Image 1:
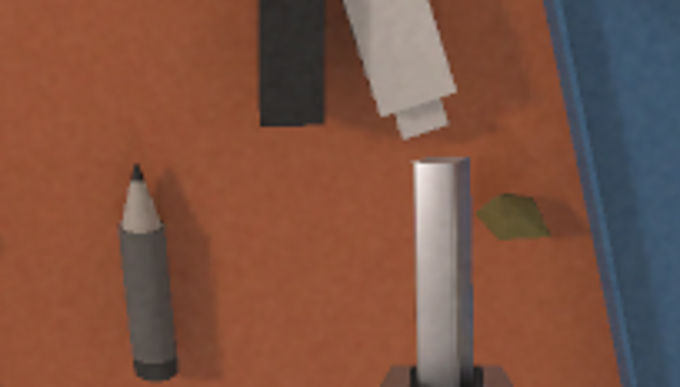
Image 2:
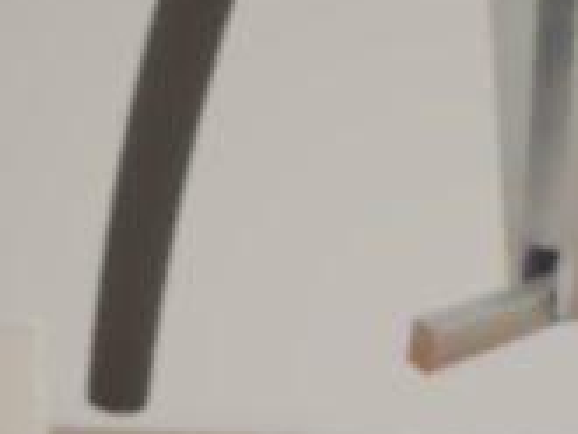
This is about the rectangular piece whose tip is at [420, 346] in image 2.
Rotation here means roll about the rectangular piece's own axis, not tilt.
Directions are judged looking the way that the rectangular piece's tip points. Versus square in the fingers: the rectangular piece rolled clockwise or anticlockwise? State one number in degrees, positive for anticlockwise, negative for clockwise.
+16
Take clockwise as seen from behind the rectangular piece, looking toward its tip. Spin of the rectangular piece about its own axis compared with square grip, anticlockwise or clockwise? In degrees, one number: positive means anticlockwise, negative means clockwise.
+16
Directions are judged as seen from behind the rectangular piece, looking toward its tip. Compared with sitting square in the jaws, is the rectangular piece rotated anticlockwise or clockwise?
Anticlockwise
